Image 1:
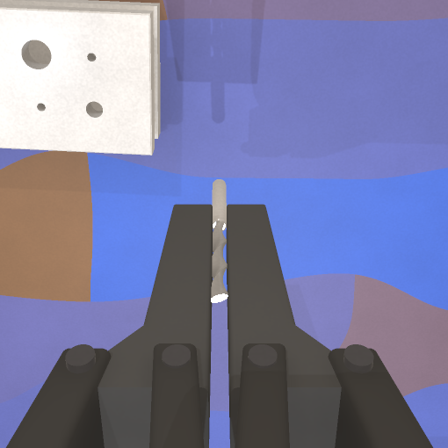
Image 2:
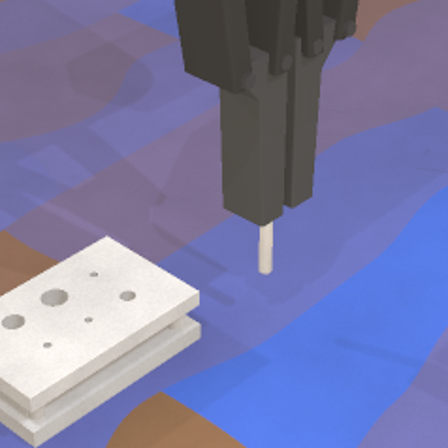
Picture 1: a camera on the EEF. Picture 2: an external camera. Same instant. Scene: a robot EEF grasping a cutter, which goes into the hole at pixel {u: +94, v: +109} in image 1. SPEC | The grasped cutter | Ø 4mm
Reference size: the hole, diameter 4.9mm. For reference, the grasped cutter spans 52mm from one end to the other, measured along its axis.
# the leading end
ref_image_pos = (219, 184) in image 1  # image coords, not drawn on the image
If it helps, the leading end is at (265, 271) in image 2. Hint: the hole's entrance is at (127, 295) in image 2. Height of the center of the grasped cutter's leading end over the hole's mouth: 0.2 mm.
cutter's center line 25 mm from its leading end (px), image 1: (219, 229)
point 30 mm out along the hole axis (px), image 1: (62, 152)
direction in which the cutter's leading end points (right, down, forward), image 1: [0.00, -0.37, 0.93]
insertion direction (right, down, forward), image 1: [0.04, -0.38, 0.93]
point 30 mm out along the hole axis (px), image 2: (122, 213)
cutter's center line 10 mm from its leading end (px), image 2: (265, 244)
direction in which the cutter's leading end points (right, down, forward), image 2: [-0.05, 0.87, 0.48]
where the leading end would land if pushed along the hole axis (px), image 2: (265, 271)
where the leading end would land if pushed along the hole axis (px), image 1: (219, 184)
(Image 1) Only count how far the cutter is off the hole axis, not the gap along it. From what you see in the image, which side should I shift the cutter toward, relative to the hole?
The left
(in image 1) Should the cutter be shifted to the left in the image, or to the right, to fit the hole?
It should be shifted to the left.
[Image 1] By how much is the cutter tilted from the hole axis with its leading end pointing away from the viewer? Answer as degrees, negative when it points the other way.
+1
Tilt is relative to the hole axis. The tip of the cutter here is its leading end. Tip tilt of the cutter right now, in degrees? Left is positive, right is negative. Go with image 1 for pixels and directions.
+2°
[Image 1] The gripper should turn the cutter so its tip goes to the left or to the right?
So the tip goes to the right.
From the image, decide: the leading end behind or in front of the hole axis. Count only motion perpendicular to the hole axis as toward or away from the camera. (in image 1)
behind
